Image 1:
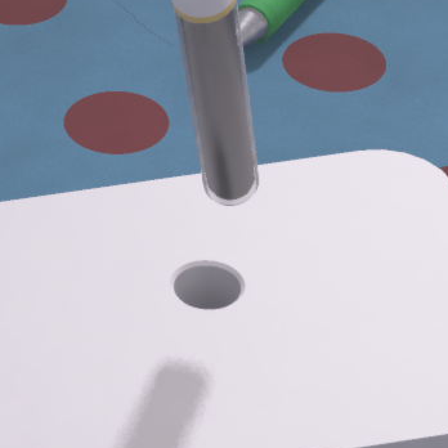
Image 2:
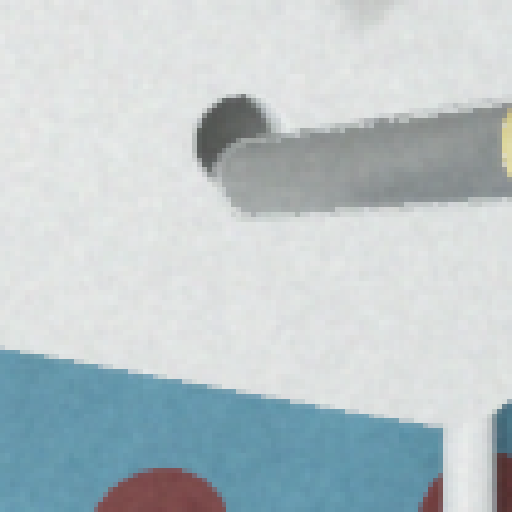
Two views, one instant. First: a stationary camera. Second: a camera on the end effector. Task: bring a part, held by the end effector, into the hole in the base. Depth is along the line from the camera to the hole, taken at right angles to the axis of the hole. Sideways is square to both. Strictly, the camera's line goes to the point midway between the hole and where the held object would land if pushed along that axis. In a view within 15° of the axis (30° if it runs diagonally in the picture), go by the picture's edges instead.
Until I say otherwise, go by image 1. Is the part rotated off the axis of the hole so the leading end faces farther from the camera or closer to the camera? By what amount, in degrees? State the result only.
18° farther

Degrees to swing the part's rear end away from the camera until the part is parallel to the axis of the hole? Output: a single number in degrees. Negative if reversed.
18

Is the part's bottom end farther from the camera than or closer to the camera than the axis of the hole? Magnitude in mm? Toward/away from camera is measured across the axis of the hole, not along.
4 mm farther

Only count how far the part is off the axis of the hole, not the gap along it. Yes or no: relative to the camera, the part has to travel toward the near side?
Yes

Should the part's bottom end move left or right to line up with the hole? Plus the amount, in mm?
3 mm left

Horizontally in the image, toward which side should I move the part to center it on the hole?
The left.

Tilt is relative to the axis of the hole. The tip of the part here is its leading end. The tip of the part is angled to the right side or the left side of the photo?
It is angled to the right side.

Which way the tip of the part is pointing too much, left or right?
It points too much to the right.
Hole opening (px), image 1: [207, 284]
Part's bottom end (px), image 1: [231, 185]
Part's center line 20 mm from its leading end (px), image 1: [220, 110]
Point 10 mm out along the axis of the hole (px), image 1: [210, 237]
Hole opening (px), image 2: [241, 141]
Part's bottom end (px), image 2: [245, 180]
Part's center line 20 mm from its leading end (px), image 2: [353, 168]
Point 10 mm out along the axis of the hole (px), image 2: [264, 153]
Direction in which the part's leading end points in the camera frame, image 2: [-0.53, 0.22, 0.82]
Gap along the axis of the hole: 18 mm
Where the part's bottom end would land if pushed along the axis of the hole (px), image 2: [206, 156]
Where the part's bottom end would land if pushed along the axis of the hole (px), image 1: [224, 271]
